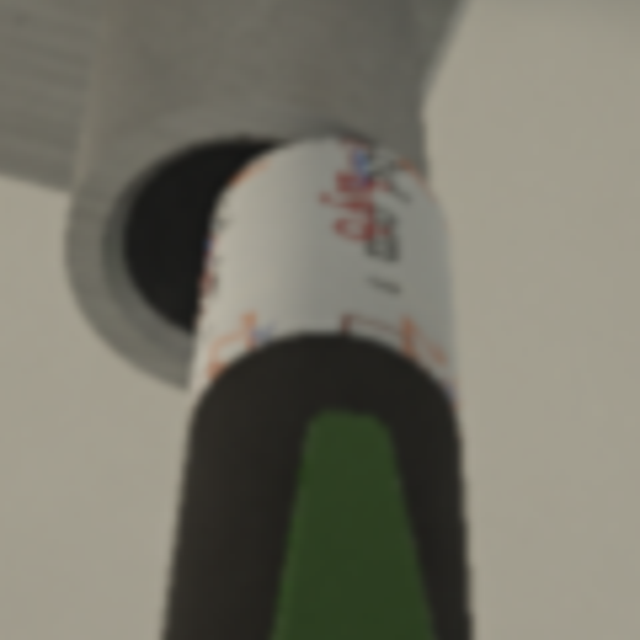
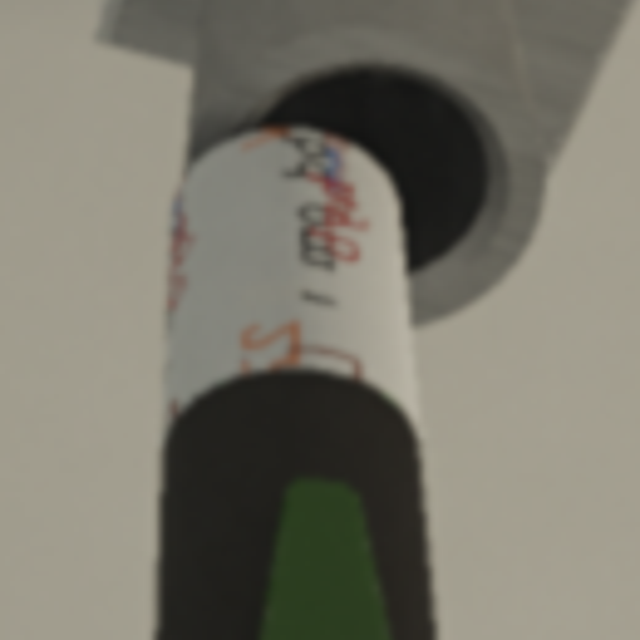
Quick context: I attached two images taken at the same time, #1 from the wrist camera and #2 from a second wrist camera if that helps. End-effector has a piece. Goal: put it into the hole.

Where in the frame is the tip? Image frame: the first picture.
(331, 243)
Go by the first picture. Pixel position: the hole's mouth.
(248, 259)
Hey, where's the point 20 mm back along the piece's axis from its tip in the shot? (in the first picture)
(327, 366)
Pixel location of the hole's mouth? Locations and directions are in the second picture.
(364, 189)
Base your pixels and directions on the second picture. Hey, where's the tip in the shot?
(284, 219)
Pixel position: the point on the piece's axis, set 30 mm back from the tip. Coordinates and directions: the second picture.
(290, 451)
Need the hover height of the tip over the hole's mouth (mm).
1.2 mm
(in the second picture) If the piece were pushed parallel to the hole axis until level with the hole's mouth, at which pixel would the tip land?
(284, 212)
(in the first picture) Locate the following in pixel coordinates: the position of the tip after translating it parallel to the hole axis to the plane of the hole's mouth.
(331, 236)
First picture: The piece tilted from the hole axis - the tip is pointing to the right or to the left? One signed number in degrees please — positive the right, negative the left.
1
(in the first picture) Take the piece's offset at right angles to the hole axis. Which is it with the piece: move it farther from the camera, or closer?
Move it farther from the camera, 2.7 mm.
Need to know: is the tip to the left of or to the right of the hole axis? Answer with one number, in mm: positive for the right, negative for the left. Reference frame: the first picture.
7.3
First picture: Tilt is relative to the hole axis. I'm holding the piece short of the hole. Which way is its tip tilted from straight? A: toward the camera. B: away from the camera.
B
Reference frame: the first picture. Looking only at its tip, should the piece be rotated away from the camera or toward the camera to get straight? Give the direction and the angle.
Toward the camera, 6°
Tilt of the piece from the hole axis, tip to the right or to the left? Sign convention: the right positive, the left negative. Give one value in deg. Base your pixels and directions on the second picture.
-1
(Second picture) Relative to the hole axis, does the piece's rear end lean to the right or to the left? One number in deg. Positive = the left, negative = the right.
-1
